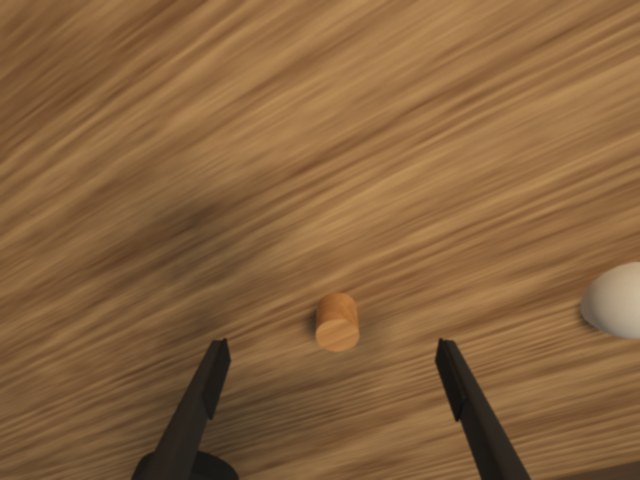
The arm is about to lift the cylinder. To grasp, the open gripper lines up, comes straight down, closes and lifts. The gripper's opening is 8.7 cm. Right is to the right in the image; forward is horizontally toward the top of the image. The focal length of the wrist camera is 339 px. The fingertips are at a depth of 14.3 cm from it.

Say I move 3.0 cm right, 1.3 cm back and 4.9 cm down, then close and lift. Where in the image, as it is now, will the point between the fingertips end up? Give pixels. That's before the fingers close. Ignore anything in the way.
(383, 301)

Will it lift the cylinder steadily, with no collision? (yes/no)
no

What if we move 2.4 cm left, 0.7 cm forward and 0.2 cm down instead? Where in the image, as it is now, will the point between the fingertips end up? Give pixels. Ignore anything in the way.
(274, 332)

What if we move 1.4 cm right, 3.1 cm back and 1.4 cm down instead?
(358, 372)

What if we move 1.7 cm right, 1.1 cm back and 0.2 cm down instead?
(369, 364)

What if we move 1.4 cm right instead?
(365, 349)
